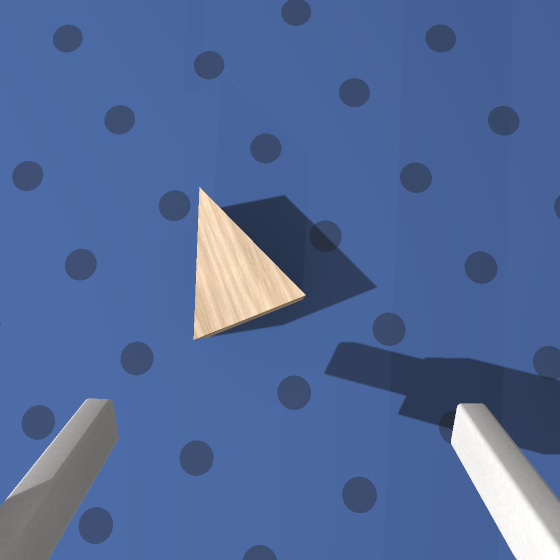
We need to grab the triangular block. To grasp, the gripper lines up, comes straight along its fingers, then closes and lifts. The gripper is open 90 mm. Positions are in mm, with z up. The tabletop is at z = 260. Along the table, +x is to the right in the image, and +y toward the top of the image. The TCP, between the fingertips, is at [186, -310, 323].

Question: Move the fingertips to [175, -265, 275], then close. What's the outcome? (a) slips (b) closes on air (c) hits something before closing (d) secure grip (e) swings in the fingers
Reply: d

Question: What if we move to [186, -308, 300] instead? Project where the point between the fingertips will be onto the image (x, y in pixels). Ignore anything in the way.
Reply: [284, 396]
